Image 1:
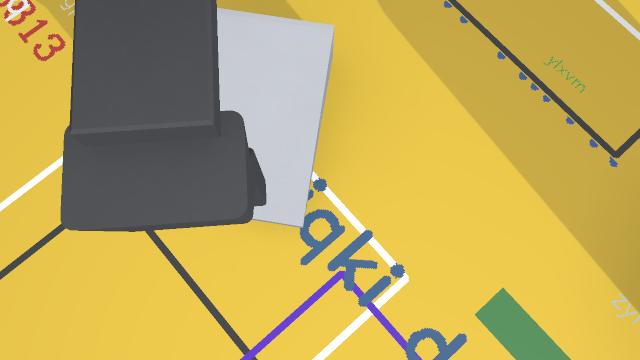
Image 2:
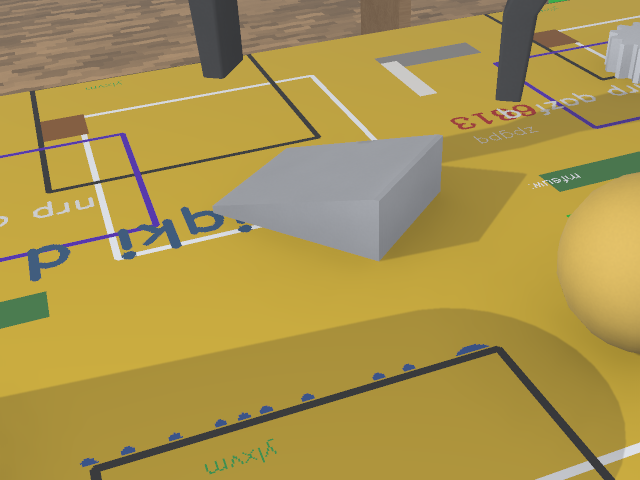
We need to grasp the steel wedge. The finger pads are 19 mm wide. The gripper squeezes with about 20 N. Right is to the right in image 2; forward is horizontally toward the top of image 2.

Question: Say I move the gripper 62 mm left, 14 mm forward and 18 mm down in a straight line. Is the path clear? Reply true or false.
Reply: true
